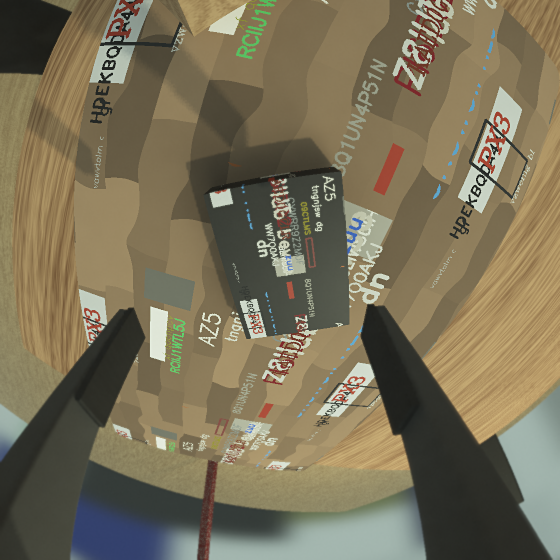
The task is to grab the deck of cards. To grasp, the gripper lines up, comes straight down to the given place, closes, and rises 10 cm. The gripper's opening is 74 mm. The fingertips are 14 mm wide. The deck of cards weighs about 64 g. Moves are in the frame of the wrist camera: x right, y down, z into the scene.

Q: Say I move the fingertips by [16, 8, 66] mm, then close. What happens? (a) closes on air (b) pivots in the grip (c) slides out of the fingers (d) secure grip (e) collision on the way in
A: d
